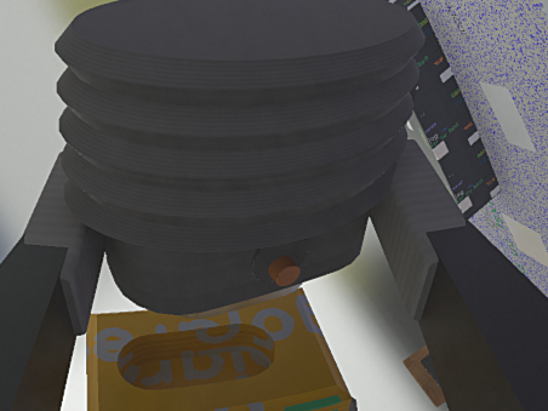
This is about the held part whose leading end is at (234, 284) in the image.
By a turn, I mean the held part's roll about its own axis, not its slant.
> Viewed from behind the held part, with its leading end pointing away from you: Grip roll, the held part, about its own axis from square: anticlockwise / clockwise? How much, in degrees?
23° anticlockwise
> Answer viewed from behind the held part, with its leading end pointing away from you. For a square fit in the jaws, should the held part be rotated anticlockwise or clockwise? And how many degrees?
23° clockwise
